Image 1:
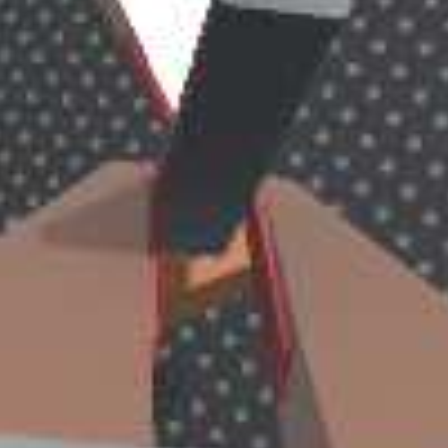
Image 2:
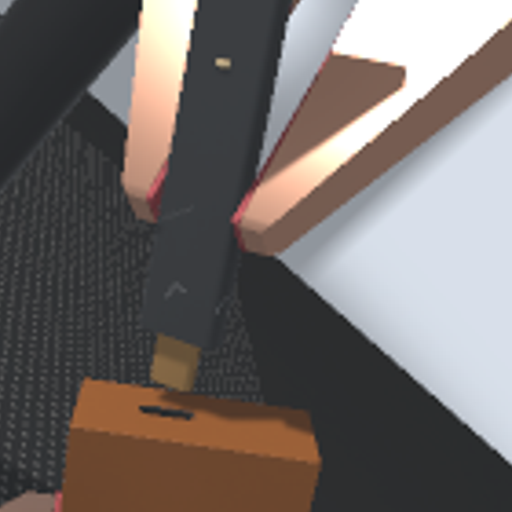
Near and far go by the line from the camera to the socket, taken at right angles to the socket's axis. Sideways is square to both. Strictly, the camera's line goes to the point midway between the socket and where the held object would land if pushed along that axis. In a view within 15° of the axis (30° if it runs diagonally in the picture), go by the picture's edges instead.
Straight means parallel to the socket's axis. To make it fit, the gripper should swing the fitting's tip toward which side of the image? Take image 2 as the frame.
Right
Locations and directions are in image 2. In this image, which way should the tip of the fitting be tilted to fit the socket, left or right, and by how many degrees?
Right, 2 degrees
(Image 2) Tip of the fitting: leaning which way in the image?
Left
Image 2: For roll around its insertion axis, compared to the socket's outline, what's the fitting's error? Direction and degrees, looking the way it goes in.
Clockwise 29°
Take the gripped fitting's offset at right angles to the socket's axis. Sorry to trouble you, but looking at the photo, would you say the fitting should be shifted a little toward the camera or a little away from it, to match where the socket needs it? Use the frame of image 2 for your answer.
toward
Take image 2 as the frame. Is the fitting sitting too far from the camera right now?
Yes
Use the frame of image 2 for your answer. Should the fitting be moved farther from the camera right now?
No
